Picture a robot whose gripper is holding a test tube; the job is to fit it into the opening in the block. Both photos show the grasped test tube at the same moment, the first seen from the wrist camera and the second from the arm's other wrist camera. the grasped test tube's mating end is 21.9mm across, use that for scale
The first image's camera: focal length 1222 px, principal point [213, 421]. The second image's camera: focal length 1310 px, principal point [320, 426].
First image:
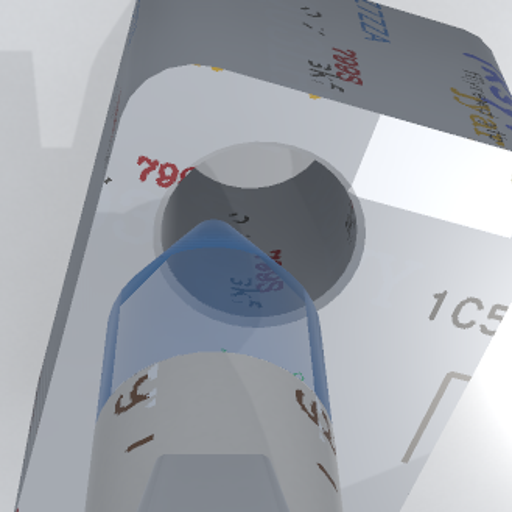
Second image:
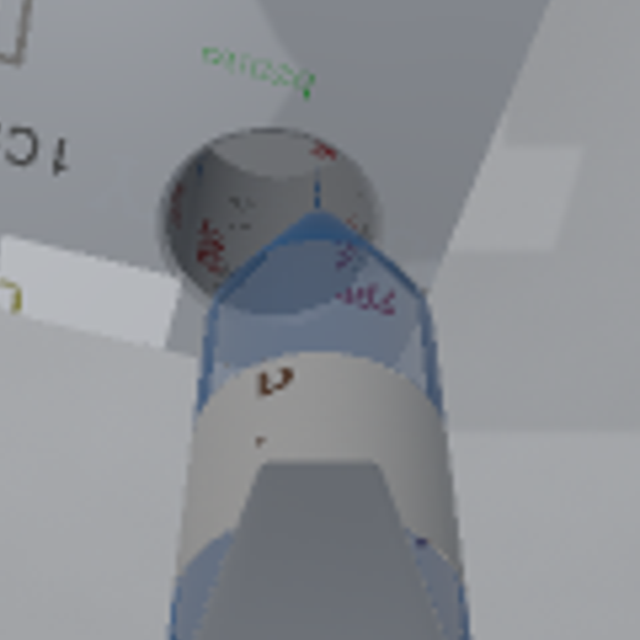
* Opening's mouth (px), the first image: [259, 239]
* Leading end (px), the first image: [213, 240]
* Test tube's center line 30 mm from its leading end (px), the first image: [213, 403]
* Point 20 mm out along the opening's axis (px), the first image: [264, 341]
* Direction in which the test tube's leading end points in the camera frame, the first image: [0.00, -0.63, 0.78]
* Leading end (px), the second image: [319, 233]
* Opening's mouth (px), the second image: [270, 232]
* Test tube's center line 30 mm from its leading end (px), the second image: [319, 407]
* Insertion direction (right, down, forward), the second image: [0.00, -0.63, 0.78]
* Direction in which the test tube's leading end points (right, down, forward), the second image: [0.00, -0.63, 0.78]
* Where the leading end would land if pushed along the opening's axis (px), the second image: [319, 232]
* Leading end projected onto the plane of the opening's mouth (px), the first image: [213, 239]
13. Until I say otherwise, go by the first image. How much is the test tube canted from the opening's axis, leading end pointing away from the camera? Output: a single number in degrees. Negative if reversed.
0
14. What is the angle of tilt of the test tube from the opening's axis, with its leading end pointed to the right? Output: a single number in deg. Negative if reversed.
0
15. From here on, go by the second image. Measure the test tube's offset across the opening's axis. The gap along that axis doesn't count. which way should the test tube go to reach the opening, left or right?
left
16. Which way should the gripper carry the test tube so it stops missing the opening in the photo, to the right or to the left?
It should carry it to the left.
